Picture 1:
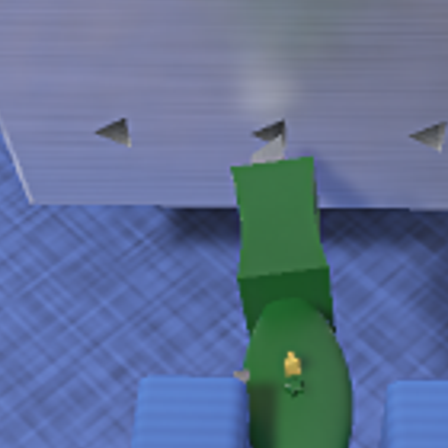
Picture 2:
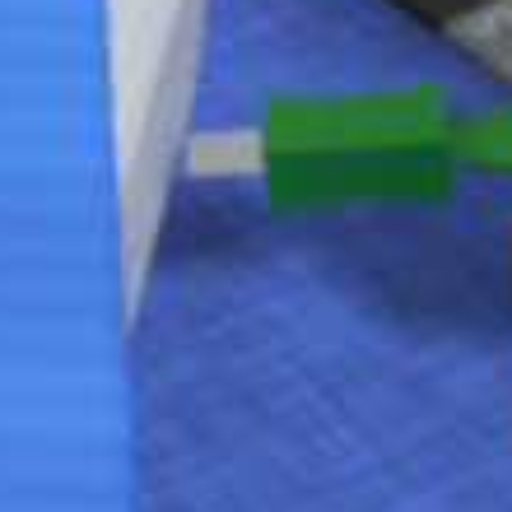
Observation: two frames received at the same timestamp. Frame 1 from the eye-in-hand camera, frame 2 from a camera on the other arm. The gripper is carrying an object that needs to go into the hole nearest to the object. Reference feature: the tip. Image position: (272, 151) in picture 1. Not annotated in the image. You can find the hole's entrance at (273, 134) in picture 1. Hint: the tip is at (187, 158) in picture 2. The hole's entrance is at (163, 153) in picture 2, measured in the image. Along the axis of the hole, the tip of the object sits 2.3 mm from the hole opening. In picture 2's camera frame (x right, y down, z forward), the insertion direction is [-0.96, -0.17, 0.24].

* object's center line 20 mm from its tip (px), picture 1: (285, 279)
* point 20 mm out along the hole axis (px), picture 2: (379, 191)
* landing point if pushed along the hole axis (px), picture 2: (163, 154)
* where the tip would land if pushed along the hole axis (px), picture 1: (273, 134)
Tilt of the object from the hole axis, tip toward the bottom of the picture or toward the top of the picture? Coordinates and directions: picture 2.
down
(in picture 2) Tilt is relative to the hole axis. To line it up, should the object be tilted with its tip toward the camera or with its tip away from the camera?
Tilt it 4.2° with its tip toward the camera.
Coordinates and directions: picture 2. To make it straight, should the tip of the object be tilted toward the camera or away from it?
The tip should be tilted 4.2° toward the camera.
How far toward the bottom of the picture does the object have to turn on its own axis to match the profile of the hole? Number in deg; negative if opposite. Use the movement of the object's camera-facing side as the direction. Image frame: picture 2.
-5.2
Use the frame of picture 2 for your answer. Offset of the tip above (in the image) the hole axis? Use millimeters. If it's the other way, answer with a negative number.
-0.1
